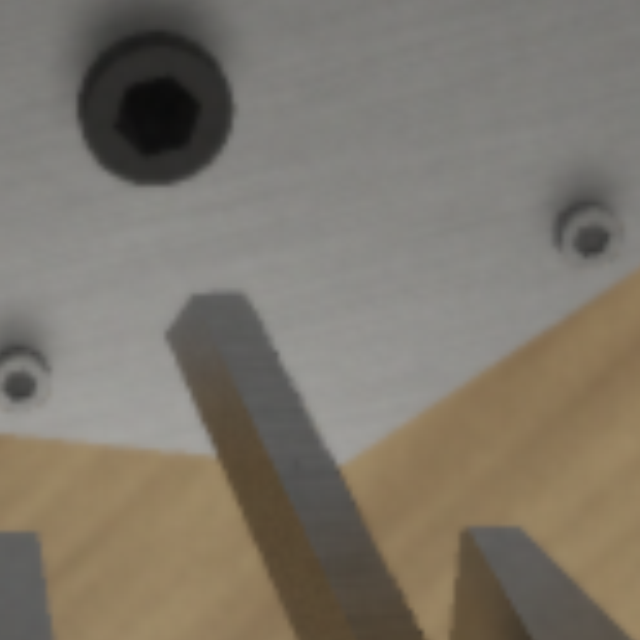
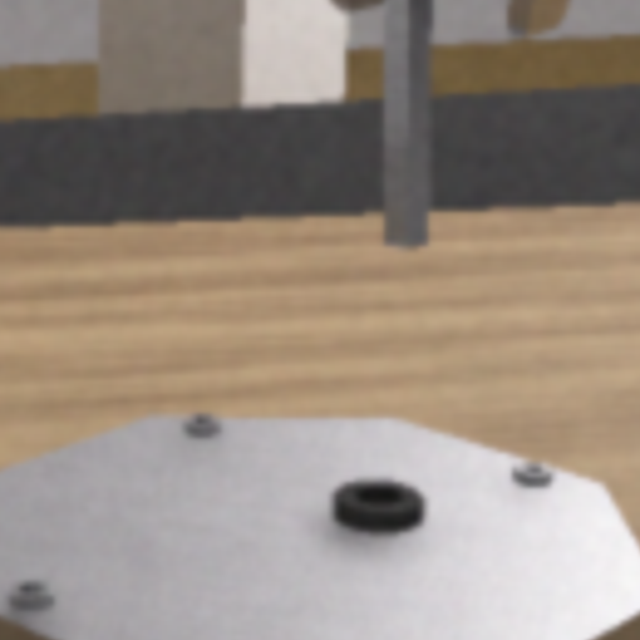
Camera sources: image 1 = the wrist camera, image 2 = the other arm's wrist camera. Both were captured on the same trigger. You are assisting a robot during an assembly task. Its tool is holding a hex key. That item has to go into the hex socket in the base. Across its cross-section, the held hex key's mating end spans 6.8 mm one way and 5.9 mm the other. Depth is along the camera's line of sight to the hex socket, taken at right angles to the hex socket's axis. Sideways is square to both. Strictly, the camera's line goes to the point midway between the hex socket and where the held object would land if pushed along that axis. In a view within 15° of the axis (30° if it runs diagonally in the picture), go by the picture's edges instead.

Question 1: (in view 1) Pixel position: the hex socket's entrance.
(157, 116)

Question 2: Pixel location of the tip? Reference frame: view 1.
(213, 328)

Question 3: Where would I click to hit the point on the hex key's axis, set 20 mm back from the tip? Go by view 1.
(294, 498)

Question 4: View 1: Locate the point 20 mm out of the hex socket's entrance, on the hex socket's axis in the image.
(189, 205)

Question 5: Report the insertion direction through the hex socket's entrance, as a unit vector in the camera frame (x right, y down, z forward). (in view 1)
[-0.01, -0.37, 0.93]

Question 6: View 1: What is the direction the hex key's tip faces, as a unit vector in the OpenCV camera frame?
[-0.11, -0.45, 0.89]

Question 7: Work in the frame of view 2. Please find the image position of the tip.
(405, 244)

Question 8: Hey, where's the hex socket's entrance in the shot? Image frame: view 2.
(379, 495)

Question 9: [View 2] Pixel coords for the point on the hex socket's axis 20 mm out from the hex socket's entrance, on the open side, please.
(387, 353)

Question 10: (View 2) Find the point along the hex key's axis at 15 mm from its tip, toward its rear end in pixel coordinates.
(407, 129)

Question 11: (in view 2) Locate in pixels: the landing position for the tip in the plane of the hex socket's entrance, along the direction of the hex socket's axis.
(392, 487)

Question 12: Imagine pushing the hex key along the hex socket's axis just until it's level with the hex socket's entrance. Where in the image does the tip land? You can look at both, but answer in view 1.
(155, 155)

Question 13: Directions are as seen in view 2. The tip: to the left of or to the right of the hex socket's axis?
right

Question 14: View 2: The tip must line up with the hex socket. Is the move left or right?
left

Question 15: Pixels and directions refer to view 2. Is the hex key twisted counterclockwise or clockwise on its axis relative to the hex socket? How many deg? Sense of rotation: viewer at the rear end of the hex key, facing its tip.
15 deg clockwise

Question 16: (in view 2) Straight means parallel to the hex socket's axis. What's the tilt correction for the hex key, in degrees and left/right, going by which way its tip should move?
3° left

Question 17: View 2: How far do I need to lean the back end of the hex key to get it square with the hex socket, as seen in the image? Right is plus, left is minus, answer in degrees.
3°

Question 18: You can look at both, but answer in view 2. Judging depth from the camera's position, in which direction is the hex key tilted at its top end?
Away from the camera's position

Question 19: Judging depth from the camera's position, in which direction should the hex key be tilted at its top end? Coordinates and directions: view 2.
Toward the camera's position

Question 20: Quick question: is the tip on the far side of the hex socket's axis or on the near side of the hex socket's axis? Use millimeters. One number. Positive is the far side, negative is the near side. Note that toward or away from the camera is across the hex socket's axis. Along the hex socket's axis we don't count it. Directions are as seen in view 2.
+2.9

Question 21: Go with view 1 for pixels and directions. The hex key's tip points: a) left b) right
a
